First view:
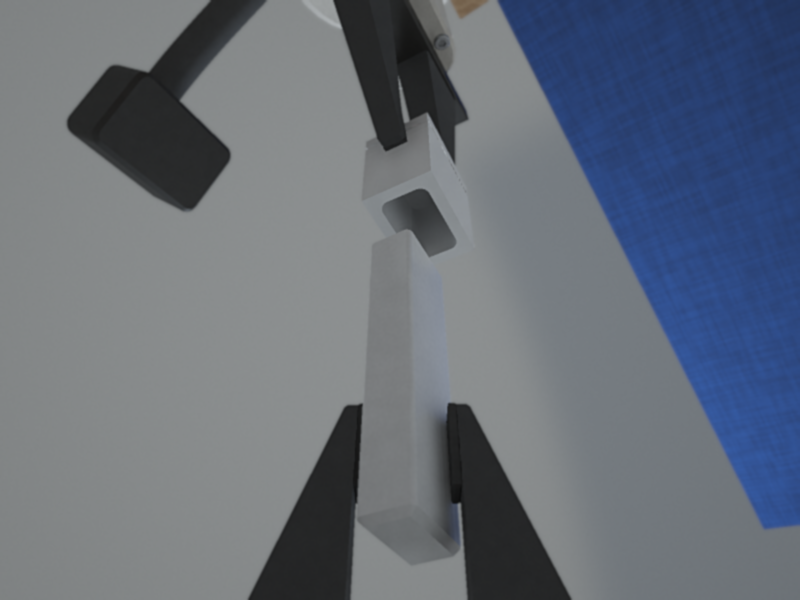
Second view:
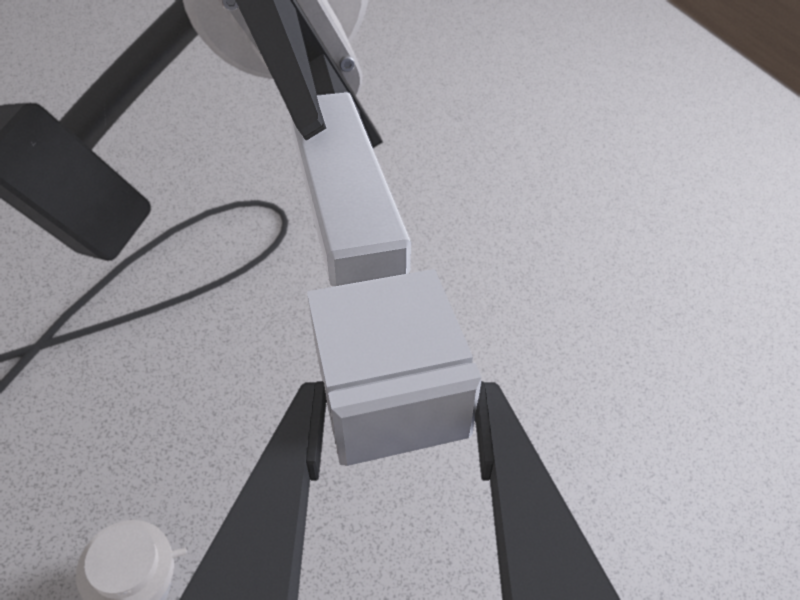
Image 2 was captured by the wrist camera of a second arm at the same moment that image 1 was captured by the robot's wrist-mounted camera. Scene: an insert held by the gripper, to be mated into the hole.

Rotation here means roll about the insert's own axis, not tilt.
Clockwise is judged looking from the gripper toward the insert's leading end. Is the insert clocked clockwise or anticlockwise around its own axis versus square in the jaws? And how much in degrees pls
anticlockwise, 27 degrees
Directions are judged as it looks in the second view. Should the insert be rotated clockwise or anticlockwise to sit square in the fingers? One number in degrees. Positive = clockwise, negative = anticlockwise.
-27
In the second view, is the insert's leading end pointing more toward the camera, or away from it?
toward
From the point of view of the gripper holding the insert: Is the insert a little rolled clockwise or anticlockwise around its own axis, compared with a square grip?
anticlockwise
